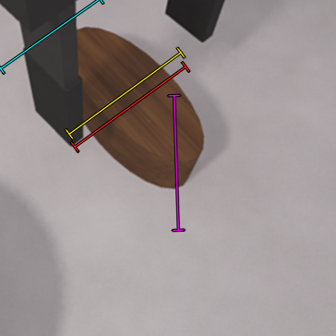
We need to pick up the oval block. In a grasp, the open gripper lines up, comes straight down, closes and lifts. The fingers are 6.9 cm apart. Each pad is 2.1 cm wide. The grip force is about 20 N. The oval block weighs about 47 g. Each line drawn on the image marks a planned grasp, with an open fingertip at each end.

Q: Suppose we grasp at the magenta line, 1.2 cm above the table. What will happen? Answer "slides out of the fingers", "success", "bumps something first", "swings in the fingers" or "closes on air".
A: bumps something first
